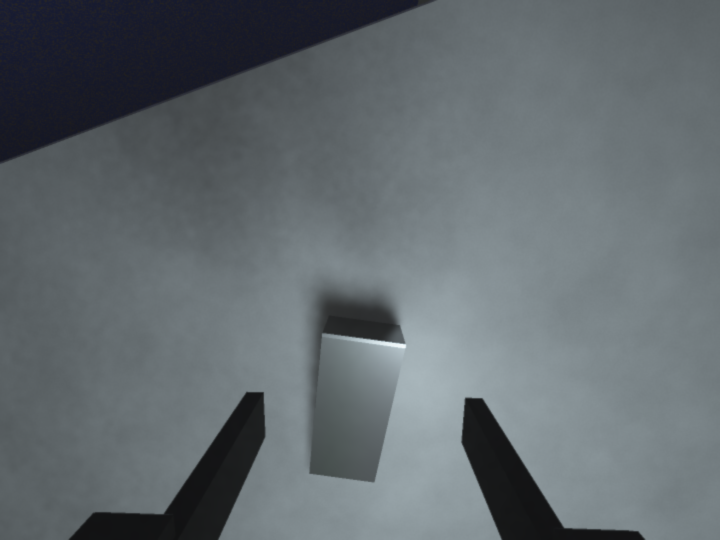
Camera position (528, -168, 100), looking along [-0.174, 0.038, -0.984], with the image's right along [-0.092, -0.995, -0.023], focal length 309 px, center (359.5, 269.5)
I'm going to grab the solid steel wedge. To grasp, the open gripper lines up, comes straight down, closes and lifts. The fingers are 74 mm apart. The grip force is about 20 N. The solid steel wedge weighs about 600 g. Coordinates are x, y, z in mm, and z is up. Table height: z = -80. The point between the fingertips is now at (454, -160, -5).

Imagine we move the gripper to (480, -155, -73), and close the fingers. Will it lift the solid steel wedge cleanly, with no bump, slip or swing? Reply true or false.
false

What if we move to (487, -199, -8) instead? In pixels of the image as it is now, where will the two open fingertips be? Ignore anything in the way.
(362, 318) and (566, 322)

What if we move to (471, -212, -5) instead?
(399, 358) and (605, 363)
